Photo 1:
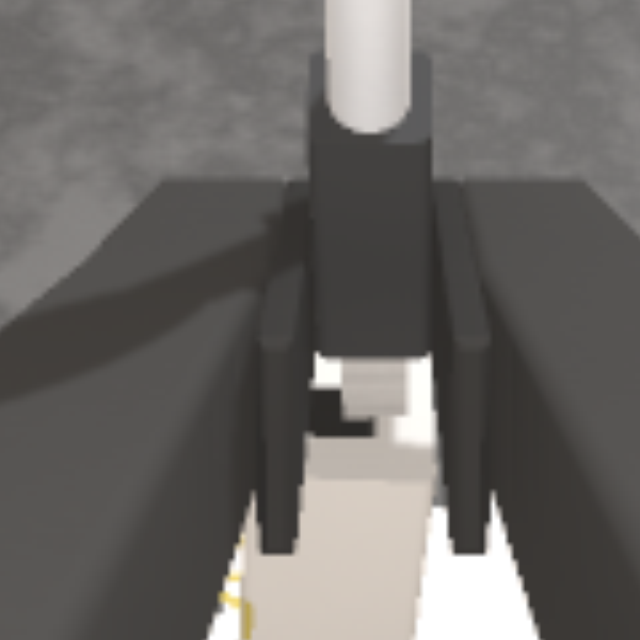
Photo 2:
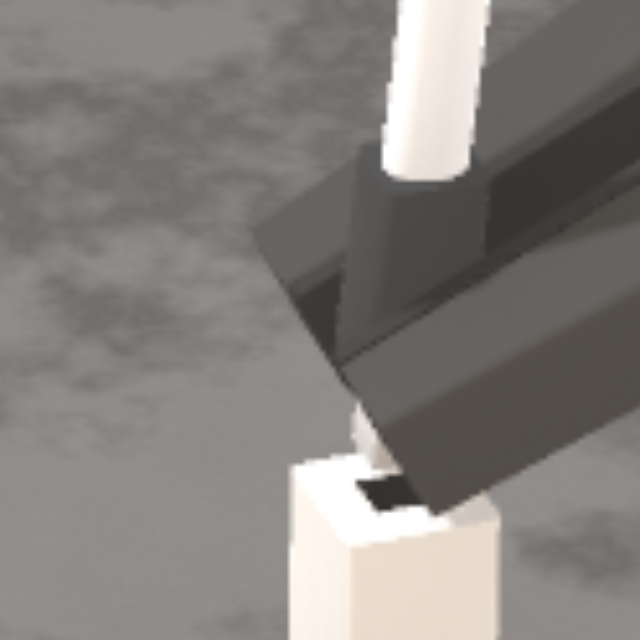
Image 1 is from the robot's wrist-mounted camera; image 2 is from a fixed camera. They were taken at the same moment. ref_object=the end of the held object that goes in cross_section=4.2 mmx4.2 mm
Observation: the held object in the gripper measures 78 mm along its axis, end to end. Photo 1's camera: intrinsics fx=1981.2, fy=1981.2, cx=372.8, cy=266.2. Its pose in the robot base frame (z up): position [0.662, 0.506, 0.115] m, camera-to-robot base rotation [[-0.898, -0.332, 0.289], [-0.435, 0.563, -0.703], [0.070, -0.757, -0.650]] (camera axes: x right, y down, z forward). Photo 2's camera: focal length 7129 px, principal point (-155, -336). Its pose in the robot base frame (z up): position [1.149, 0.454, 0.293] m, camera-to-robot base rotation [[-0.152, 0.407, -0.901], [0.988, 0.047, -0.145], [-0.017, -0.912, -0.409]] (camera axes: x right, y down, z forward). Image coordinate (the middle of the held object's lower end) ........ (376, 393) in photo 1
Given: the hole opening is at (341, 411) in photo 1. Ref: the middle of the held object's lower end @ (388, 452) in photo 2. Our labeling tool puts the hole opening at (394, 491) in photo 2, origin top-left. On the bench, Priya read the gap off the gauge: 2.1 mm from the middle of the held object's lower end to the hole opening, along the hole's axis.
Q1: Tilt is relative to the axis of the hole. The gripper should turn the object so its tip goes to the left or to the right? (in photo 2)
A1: So the tip goes to the right.

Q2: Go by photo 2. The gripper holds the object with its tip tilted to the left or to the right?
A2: The tip is tilted to the left.

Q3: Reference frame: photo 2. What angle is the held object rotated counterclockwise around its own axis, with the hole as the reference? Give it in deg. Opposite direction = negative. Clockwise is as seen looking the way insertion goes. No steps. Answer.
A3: -1

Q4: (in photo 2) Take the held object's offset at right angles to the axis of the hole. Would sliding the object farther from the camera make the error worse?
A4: Yes

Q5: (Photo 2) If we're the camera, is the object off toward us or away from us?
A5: away from us

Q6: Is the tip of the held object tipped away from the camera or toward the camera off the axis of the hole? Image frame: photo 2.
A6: away

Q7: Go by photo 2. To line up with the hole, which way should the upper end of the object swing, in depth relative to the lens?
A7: Away from the lens
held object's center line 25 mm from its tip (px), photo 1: (369, 94)
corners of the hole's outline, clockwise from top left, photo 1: (307, 386), (374, 389), (375, 437), (306, 434)
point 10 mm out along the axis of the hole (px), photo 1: (350, 297)
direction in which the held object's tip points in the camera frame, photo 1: [0.02, 0.72, 0.70]
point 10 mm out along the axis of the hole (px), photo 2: (396, 372)
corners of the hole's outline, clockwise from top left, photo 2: (355, 482), (411, 472), (434, 501), (377, 512)
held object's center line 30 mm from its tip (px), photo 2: (432, 103)
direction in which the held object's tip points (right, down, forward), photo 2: [-0.07, 0.88, 0.47]
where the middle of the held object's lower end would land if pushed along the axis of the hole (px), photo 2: (388, 477)
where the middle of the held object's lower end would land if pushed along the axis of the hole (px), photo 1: (374, 416)

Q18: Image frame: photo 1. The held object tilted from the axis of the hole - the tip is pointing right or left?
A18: right

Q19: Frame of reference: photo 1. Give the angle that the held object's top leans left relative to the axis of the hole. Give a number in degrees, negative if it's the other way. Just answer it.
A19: 5
